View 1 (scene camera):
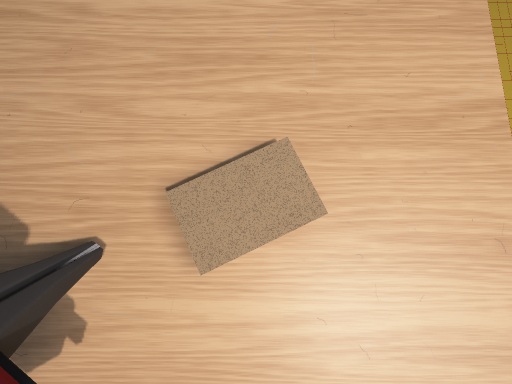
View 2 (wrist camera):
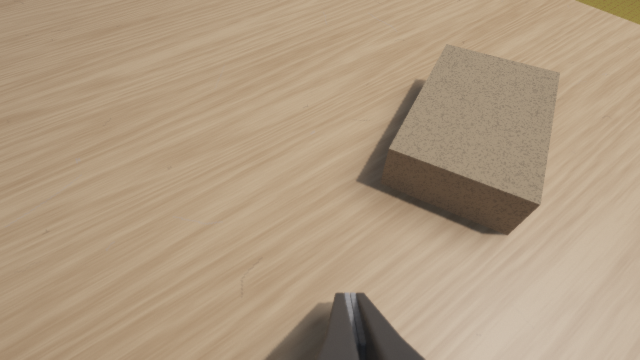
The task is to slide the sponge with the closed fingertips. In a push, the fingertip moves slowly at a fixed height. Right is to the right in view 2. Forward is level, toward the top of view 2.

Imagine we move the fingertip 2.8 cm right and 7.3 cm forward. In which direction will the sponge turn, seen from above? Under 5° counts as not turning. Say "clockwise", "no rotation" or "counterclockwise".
clockwise
